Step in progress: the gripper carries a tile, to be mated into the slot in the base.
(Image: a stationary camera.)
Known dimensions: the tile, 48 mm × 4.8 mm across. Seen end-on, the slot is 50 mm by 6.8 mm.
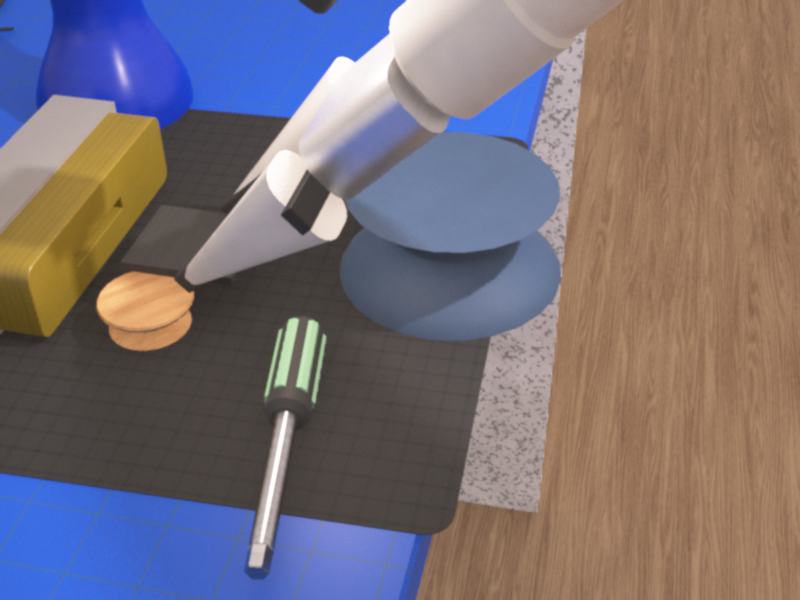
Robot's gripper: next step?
It's lined up and straight, so guide it straight in.
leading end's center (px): (142, 236)
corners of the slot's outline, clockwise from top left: (120, 196), (123, 207), (78, 266), (75, 255)
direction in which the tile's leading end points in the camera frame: [-0.97, -0.14, 0.20]
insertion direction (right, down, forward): [-0.97, -0.14, 0.19]
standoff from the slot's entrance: 22.6 mm
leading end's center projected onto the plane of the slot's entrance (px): (99, 230)
